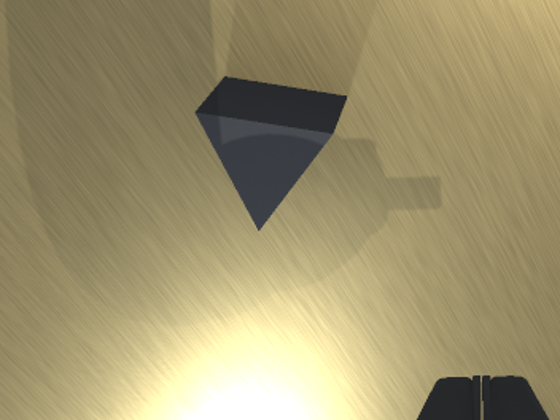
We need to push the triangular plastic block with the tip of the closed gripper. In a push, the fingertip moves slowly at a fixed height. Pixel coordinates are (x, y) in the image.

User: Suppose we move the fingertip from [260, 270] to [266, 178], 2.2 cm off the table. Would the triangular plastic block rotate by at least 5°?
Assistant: No.
